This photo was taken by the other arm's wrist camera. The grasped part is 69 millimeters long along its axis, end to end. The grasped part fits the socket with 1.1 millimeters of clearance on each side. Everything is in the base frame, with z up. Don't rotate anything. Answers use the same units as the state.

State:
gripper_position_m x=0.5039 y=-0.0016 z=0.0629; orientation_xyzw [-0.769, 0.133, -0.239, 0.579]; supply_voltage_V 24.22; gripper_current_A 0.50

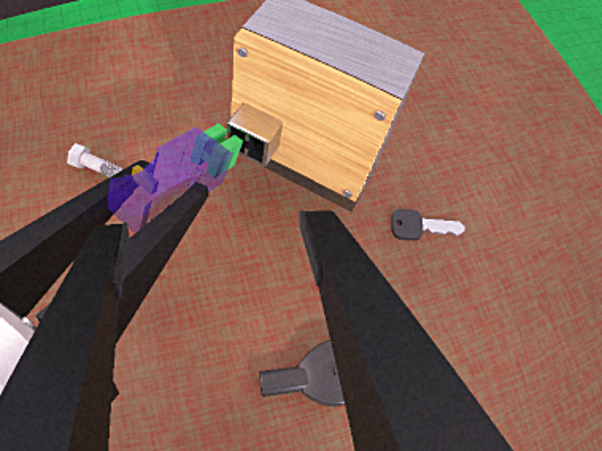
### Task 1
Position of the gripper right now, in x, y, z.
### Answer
x=0.5039 y=-0.0016 z=0.0629

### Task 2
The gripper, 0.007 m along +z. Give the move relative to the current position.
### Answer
x=0.0000 y=0.0000 z=0.0070
